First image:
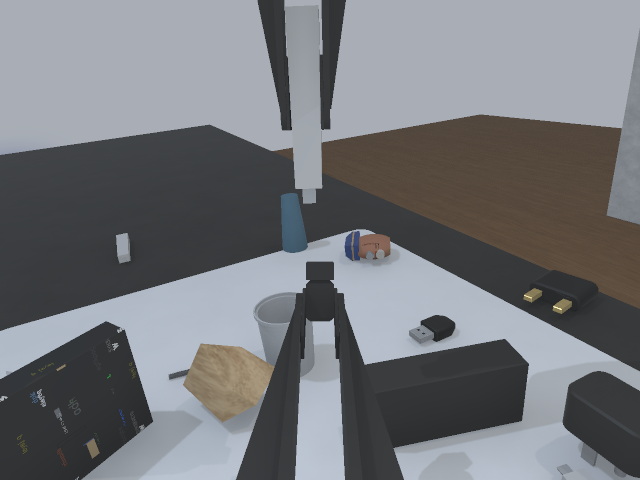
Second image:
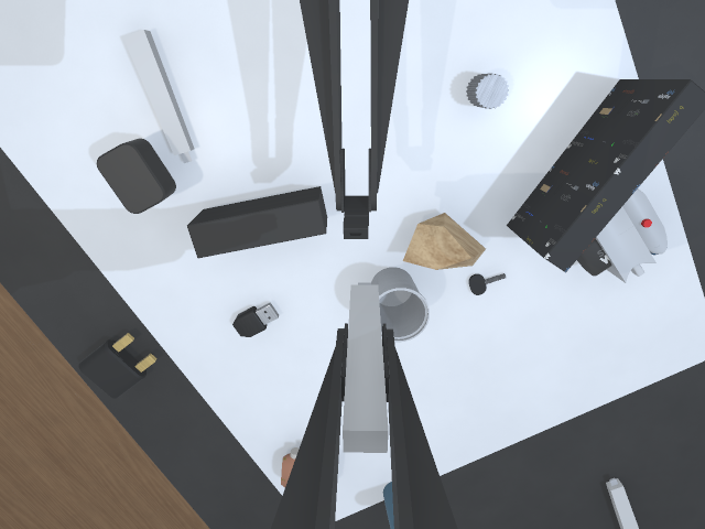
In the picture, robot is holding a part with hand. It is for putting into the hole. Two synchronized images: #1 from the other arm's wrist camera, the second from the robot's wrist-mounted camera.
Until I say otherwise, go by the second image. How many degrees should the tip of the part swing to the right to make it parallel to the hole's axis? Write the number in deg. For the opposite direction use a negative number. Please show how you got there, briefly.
Tip at (364, 284)
50 mm back along its center line: (364, 373)
If it were straight, that would be at (360, 395)
The difference has a component of 2.7 px to the right
At about 2.93 px/mm, that's 2.7 / 2.93 = 0.9 mm
Its rear end leans asin(0.9 / 50) = 1° that way, so its tip points to the left
So: 1

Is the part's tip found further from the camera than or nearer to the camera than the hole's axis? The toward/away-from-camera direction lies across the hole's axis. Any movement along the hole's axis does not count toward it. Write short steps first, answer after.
The second image: tip at (364, 284), hole at (355, 234)
The first image: tip at (309, 203), hole at (320, 261)
Let g be the gap along the axis, d the offset away from the second image's camera, and s the offset to the right in the second image
s ≈ 4.6 mm
In the second image it looks 20.5 mm out along the axis: 0.71 g + 0.7 d - 0.01 s = 20.5
In the first image it looks 24.9 mm out along the axis: 1.0 g - 0.03 d = 24.9
Solving: g = 25.0 mm, d = 4.0 mm
So: further

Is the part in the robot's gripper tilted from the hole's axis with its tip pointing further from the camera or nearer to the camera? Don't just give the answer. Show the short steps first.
If it were straight, the part would be seen about 51° from end-on
It's seen about 37° from end-on
Its rear end leans 51 - 37 = 14° nearer to the camera, so its tip points further from the camera
So: further
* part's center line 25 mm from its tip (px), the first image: (307, 142)
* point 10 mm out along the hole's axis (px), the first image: (320, 237)
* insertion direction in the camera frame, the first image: [0.00, 1.00, -0.08]
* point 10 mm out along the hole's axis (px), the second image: (354, 250)
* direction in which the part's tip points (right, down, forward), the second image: [0.02, -0.56, 0.83]
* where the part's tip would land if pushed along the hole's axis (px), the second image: (365, 240)
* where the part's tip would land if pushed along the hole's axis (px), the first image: (309, 262)

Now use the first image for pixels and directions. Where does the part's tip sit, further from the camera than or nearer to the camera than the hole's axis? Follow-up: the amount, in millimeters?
further, 4.2 mm

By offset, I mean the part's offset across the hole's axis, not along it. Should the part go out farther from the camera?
No
